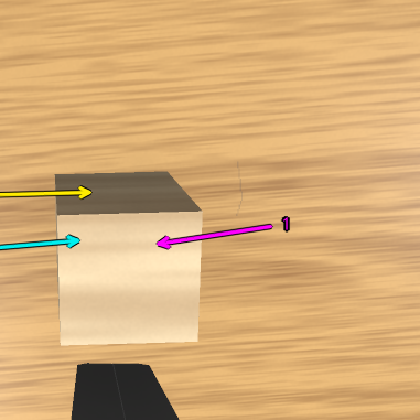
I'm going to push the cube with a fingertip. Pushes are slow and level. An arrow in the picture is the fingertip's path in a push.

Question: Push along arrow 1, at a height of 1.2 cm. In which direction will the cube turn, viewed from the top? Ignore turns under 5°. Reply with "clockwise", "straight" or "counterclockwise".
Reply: straight
